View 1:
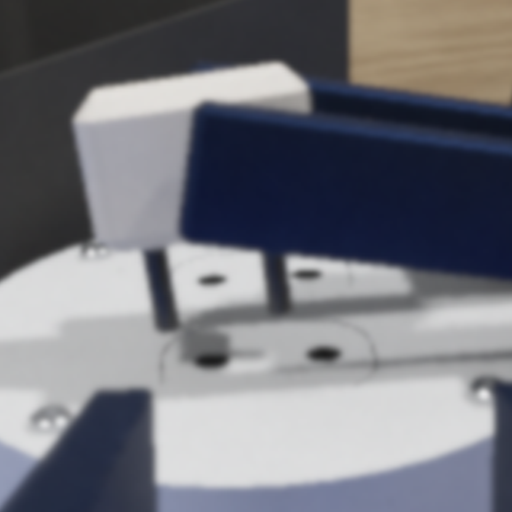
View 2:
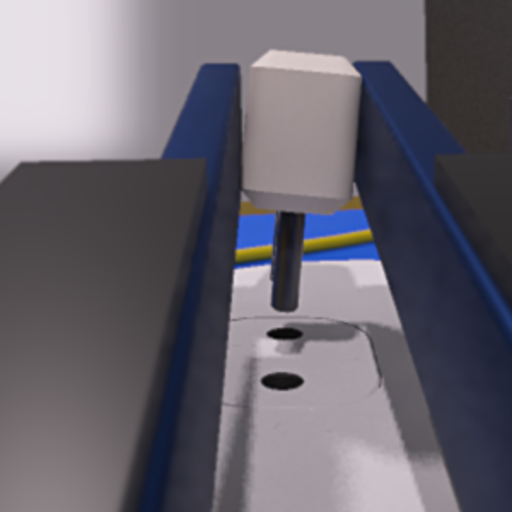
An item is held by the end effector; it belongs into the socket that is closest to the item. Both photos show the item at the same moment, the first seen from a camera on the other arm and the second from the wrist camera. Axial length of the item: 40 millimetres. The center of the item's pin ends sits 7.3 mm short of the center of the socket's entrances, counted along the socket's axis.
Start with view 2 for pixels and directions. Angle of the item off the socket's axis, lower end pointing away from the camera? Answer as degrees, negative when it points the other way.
-4

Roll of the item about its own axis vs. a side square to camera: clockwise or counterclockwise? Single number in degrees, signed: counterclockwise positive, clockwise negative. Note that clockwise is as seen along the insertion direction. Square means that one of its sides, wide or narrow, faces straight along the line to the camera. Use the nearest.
2

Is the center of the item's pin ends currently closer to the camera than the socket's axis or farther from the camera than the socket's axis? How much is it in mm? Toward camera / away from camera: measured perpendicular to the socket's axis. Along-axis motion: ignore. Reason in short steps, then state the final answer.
View 2: lower end at (282, 295), socket at (283, 355)
View 1: lower end at (224, 321), socket at (267, 357)
Let g be the gap along the axis, d the offset away from view 2's camera, and s the offset to the right in view 2
s ≈ -0.1 mm
In view 2 it looks 9.3 mm out along the axis: 0.93 g + 0.36 d = 9.3
In view 1 it looks -6.8 mm across the axis (right is positive): -1.0 d - 0.04 s = -6.8
Solving: g = 7.4 mm, d = 6.8 mm
Answer: Farther, 6.8 mm

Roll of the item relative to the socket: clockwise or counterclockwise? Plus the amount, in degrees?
Counterclockwise, 2 degrees

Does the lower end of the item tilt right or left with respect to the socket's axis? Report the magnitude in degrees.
Left, 6 degrees

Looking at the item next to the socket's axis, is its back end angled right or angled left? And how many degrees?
Right, 6 degrees

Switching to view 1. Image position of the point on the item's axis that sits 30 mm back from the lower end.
(197, 142)

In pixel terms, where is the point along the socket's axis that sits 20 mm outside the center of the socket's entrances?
(261, 247)

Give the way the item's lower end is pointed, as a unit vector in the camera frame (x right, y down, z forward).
[0.13, 0.93, 0.35]

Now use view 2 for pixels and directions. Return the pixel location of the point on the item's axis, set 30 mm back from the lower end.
(298, 116)

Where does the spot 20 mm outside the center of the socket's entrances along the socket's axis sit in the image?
(282, 228)

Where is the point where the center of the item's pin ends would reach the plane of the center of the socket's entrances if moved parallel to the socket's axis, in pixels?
(282, 339)

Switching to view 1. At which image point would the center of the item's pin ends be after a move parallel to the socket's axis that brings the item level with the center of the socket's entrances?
(227, 360)
